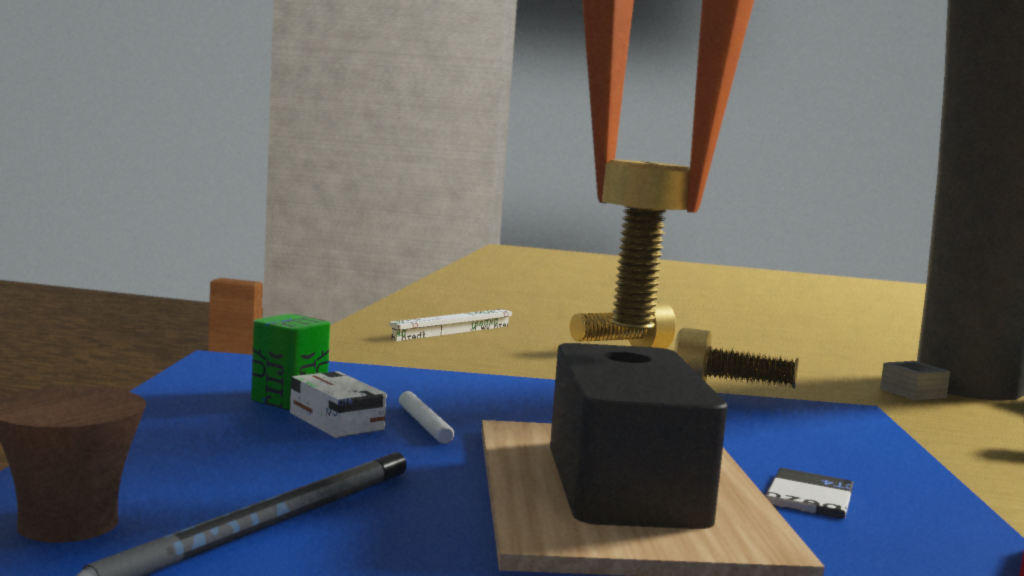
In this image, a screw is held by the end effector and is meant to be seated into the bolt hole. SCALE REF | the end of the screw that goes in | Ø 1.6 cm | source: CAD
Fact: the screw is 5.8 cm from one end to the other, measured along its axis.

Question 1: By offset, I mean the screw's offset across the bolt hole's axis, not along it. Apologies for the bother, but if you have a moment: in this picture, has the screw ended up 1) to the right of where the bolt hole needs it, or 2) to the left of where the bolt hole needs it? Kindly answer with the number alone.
1
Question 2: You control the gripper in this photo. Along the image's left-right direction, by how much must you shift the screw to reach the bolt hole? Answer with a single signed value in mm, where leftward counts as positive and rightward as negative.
+0.8 mm
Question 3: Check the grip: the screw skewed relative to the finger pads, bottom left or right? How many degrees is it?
1 degree left
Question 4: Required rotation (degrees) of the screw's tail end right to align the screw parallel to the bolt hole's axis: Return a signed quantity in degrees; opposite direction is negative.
-1
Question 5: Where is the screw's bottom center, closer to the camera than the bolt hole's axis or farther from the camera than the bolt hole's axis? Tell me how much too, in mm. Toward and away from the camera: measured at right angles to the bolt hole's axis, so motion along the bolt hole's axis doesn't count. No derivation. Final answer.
1.9 mm farther
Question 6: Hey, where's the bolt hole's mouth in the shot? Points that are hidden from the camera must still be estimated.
[627, 357]
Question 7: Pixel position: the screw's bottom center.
[632, 324]
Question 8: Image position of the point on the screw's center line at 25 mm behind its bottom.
[639, 255]
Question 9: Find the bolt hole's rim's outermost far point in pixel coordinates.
[627, 352]
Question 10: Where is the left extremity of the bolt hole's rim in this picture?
[603, 354]
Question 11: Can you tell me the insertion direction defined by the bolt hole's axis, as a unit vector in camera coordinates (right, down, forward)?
[-0.07, 0.98, 0.16]
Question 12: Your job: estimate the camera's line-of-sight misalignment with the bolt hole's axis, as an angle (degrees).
78
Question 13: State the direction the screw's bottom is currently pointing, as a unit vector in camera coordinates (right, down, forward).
[-0.09, 0.98, 0.16]
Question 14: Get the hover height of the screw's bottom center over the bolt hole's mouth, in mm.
11.7
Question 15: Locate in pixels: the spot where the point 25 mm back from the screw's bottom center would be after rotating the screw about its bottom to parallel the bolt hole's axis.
[638, 255]
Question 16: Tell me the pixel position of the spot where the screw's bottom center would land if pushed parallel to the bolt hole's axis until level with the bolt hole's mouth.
[629, 356]
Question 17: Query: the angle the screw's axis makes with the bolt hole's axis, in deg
1
